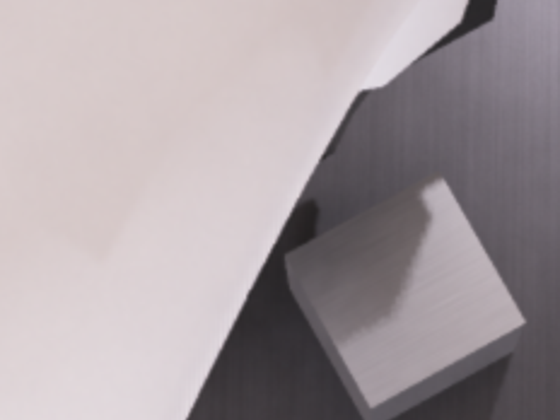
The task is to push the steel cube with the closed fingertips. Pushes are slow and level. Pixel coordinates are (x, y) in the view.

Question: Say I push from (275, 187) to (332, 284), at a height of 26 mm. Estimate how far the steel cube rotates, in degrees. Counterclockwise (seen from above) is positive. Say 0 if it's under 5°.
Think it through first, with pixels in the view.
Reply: In the view, it goes mostly down.
The center of mass is at (403, 304).
The push's line passes left of the center of mass.
Pushing down, left of the center of mass, turns it counterclockwise.
Answer: 10
